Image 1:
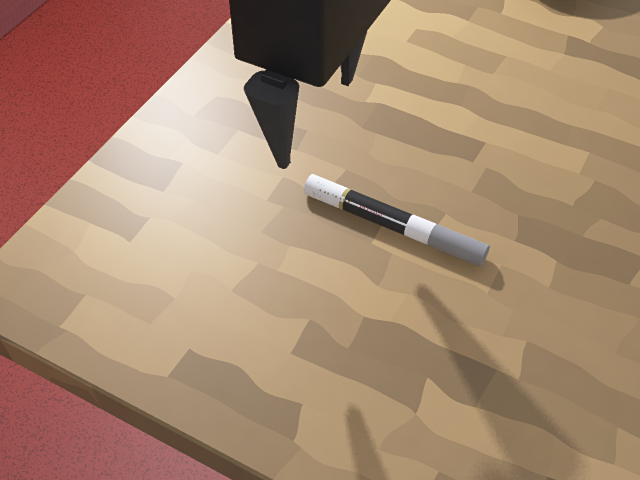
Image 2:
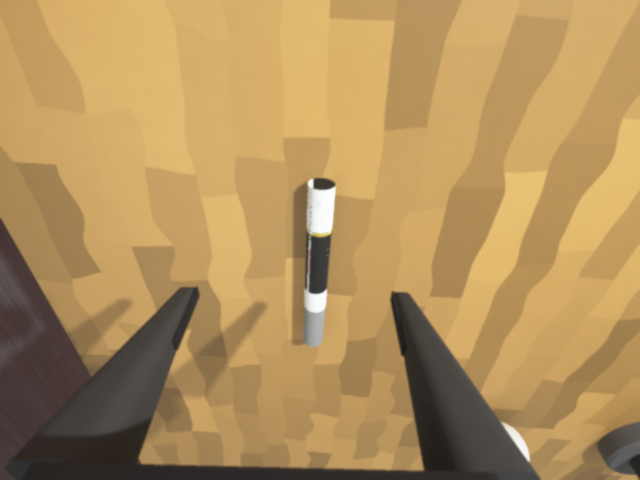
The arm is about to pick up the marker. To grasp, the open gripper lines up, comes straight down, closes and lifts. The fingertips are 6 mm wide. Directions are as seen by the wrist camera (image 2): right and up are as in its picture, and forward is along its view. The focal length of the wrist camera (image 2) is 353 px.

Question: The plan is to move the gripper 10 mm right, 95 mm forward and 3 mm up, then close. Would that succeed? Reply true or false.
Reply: true
